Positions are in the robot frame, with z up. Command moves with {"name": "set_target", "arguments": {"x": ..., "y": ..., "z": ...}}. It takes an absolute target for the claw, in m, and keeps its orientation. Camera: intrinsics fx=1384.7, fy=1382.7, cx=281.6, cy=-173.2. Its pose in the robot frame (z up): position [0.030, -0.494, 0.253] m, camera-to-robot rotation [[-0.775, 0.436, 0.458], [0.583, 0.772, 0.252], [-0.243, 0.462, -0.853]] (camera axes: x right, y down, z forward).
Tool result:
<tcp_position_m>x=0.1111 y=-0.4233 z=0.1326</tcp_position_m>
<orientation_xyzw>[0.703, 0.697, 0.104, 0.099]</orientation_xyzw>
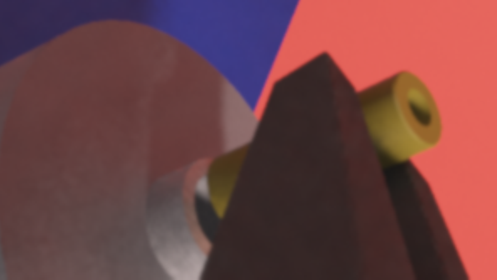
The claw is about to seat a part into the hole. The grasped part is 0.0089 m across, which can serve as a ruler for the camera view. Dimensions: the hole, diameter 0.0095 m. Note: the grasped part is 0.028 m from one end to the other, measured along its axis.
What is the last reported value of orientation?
[0.703, 0.697, 0.104, 0.099]
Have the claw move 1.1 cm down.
{"name": "set_target", "arguments": {"x": 0.1111, "y": -0.4233, "z": 0.1216}}
